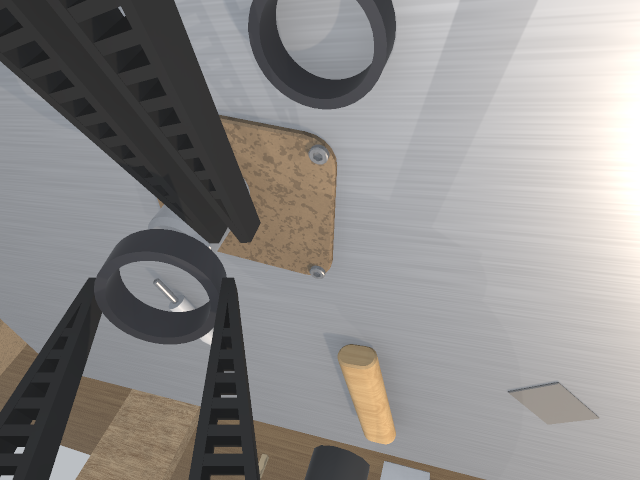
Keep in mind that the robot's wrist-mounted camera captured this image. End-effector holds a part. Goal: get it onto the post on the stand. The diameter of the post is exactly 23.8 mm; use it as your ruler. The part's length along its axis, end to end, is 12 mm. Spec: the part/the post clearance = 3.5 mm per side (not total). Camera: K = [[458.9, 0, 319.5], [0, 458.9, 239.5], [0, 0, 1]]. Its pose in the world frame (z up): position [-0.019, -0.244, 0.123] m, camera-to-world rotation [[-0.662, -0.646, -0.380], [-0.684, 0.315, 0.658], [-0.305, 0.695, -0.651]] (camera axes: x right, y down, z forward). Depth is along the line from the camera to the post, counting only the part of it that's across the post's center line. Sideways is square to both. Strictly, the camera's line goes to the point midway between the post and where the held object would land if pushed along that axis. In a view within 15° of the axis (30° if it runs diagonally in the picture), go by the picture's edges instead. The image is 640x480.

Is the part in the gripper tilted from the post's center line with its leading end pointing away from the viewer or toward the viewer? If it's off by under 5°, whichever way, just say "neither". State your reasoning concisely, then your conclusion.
If it were straight, the part would be seen about 62° from end-on
It's seen about 43° from end-on
Its back end leans 62 - 43 = 19° toward the viewer, so its leading end points away from the viewer
Answer: away
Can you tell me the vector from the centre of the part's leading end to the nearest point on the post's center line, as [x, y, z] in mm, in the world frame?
[3.1, 1.5, 0.0]
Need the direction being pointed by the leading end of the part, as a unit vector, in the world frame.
[0.06, 0.36, -0.93]
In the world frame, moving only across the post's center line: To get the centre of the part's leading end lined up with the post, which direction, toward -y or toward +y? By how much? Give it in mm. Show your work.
Move to the right ≈ -3.4 mm, along [-0.98, -0.22, 0.00]
Move away from the viewer ≈ 0.7 mm, along [-0.22, 0.98, 0.00]
y: -3.4 × -0.22 + 0.7 × 0.98 = 1.4 mm
Answer: 1.4 mm +y
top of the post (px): [176, 247]
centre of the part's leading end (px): [169, 276]
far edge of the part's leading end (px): [147, 312]
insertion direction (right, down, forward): [0.31, -0.70, 0.65]
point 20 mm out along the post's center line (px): [143, 293]
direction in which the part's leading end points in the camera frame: [0.00, -0.57, 0.82]
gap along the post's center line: 11.2 mm
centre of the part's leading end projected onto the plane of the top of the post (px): [186, 251]
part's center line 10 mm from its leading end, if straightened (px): [152, 301]
